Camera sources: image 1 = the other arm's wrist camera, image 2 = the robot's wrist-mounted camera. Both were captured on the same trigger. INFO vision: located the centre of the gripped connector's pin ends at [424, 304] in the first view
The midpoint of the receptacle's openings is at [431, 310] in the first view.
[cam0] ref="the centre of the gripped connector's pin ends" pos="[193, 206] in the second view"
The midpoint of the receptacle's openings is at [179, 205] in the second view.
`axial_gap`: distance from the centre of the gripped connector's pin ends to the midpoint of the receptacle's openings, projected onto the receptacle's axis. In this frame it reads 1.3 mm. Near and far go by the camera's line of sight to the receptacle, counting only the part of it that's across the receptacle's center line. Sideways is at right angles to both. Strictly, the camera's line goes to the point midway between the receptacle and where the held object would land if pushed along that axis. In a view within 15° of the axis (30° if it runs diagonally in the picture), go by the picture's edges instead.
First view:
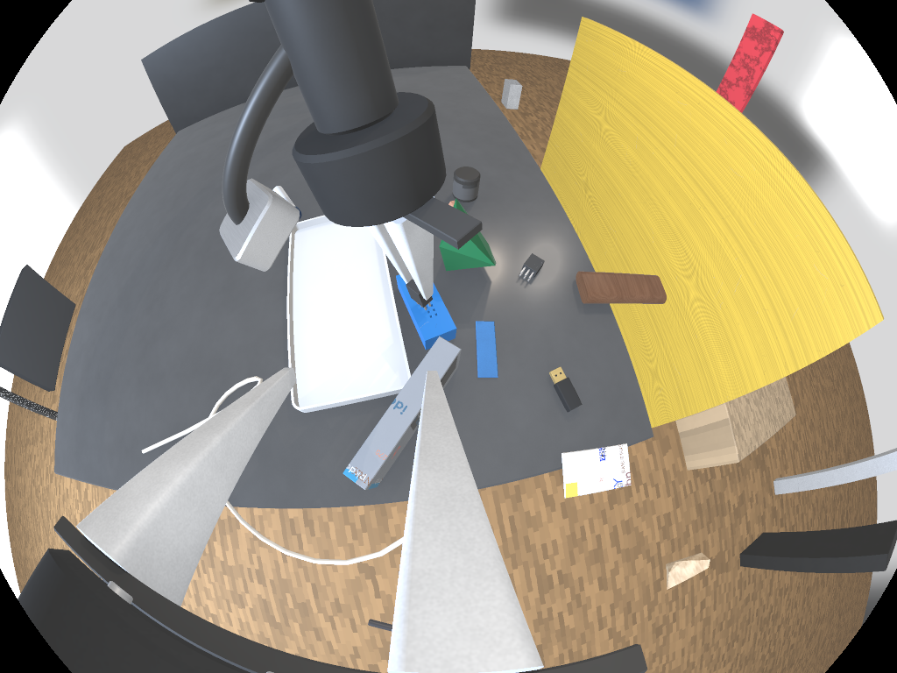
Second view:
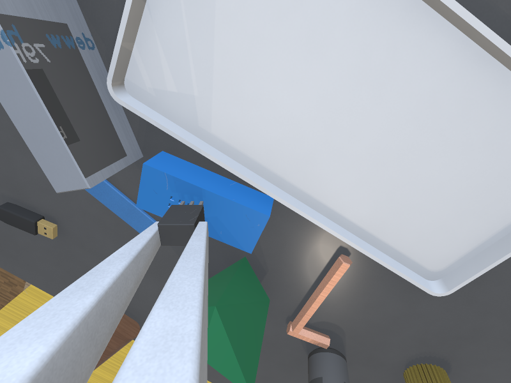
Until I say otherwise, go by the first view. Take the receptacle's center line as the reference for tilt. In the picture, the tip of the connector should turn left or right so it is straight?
left
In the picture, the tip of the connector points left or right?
right
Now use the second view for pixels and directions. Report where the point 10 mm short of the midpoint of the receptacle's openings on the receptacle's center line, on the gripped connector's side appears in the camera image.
[171, 215]
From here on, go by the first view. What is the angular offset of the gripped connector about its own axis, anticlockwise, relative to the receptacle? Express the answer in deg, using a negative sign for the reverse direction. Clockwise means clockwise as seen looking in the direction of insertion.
22
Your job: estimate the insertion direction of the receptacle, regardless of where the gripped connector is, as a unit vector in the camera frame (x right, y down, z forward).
[-0.04, 0.41, 0.91]
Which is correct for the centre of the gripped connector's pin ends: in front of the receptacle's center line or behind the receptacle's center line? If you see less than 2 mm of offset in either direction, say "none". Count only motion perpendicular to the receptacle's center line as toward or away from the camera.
Behind
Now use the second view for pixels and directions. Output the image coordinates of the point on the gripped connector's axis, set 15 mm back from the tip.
[185, 219]
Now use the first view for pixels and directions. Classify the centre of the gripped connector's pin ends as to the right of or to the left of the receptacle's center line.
Left
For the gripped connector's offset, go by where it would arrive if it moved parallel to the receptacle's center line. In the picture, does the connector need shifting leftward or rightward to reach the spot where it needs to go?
It needs shifting rightward.
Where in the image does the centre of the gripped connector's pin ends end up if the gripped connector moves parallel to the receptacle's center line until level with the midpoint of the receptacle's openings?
[424, 305]
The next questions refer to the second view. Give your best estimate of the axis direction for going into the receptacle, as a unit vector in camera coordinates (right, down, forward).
[0.15, -0.46, 0.87]
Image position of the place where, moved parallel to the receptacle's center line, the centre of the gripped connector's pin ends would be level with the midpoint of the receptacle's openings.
[194, 205]
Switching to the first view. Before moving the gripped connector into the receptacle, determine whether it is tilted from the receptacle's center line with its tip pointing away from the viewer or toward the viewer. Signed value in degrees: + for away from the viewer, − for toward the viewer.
-3
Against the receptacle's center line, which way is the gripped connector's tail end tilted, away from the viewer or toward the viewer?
Away
